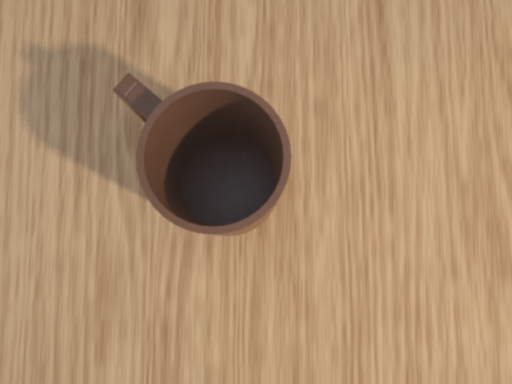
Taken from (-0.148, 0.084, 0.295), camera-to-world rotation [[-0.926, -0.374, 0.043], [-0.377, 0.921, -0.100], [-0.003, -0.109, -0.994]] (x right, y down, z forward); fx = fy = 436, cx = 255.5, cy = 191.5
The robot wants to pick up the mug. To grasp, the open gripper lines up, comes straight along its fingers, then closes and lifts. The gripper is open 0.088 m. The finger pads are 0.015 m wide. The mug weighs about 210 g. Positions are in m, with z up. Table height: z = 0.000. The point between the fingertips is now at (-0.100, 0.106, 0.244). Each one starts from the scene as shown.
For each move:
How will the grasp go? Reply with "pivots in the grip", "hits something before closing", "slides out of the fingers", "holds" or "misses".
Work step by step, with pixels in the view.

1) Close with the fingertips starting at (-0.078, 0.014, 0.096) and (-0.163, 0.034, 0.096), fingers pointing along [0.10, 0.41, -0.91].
Open fingertips: (175, 45) and (328, 151)
Their height above the table: 0.096 m
Way in: clear.
The fingers overlap it by 0.006 m from their tips.
They meet a corner or a slope.
That's too steep for friction to hold.
Answer: slides out of the fingers

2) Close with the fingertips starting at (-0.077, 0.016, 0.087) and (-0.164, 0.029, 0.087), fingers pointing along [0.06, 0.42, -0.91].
Open fingertips: (177, 57) and (331, 146)
Their height above the table: 0.087 m
Way in: clear.
The fingers overlap it by 0.013 m from their tips.
They meet a corner or a slope.
That's too steep for friction to hold.
Answer: slides out of the fingers

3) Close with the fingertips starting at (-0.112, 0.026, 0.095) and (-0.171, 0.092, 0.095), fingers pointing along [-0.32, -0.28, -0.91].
Open fingertips: (233, 96) and (297, 274)
Their height above the table: 0.095 m
Way in: a finger hits the mug at (201, 82).
Answer: hits something before closing

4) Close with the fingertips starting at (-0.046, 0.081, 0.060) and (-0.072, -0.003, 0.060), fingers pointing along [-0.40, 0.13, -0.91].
Open fingertips: (86, 163) and (191, 44)
Their height above the table: 0.060 m
Way in: clear.
The fingers overlap it by 0.023 m from their tips.
Width at the pads: 0.011 m
Once gripped, the pads press on it head-on.
Weight: about 210 g
Center of mass: (214, 167)
The pads can hold that.
Answer: holds

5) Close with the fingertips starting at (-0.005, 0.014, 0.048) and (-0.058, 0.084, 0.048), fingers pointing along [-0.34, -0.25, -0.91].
Open fingertips: (78, 37) and (110, 180)
Their height above the table: 0.048 m
Way in: clear.
Between the pads: nothing. They close 0.018 m to the side of it.
Answer: misses

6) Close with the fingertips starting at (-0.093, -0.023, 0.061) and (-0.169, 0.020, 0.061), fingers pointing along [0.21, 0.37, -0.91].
Open fingertips: (237, 24) and (337, 144)
Their height above the table: 0.061 m
Way in: clear.
Between the pads: nothing. They close 0.019 m to the side of it.
Answer: misses
